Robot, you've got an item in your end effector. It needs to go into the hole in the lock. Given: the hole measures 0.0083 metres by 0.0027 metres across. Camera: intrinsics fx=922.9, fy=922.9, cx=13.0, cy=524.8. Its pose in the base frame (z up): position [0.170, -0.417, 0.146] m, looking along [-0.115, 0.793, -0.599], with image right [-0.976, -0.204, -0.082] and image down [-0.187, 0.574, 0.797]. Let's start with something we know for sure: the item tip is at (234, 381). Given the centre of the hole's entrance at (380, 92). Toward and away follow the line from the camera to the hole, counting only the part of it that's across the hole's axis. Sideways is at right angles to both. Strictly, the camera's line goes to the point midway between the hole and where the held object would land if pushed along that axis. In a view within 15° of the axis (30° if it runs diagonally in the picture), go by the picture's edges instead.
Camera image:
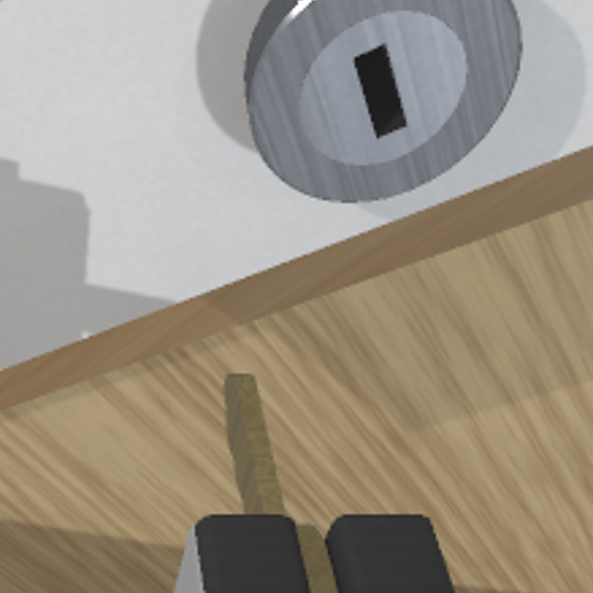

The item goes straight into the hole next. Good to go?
Not yet. Tilt the item's rear end 4° to the left and 2° toward the viewer, pivoting on its tip. Twist it 30° anticlockwise, as seen from its rear end. Shift the item 18.1 mm to the right and 29.6 mm toward the viewer. Then guide it straight in.
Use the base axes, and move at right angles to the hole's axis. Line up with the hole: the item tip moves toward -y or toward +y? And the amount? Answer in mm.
-y, 34.7 mm
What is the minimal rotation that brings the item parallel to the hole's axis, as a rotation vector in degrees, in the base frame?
[-1, 5, 0]
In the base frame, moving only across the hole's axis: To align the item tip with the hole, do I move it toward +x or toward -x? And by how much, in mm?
+x, 0.7 mm
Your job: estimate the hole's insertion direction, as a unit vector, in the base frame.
[0.00, 0.00, -1.00]
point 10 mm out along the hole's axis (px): (399, 156)
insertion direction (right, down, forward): [0.08, -0.80, 0.60]
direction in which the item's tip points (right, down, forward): [0.00, -0.80, 0.60]
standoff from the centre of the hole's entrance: 1.3 mm
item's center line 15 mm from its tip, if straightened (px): (242, 479)
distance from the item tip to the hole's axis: 34.7 mm
